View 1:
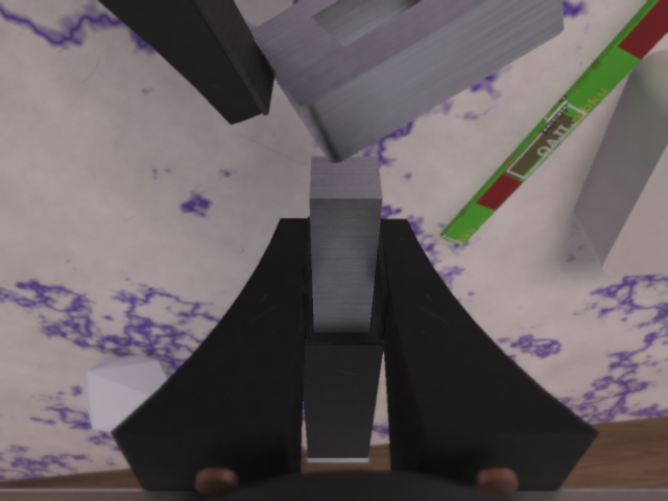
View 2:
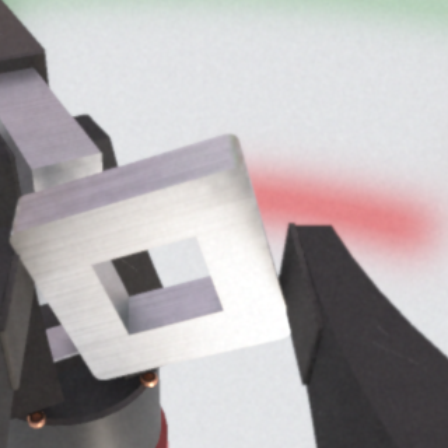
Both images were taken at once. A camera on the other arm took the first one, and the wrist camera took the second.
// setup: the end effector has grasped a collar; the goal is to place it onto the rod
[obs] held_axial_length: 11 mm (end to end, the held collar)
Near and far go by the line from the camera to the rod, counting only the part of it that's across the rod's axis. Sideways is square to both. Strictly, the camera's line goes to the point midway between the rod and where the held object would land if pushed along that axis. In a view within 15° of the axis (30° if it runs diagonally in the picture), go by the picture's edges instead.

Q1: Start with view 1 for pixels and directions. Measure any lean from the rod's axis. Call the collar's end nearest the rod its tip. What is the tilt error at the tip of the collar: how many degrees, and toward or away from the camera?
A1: 4° away from the camera

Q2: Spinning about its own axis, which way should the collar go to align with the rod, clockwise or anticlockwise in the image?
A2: It should go clockwise.

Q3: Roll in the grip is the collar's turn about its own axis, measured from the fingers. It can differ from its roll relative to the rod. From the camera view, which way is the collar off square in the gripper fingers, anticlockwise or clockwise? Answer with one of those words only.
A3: anticlockwise

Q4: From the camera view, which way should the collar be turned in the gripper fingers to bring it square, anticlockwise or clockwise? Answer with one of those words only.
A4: clockwise

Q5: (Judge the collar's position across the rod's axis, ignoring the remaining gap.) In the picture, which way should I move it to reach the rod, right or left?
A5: left

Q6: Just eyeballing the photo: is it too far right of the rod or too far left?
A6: It's too far right.

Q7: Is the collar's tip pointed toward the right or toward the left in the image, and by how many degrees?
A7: Toward the right, 24°

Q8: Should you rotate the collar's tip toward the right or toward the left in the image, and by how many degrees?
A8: Toward the left, 24°

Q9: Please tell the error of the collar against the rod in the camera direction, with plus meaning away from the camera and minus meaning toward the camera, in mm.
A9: +1 mm
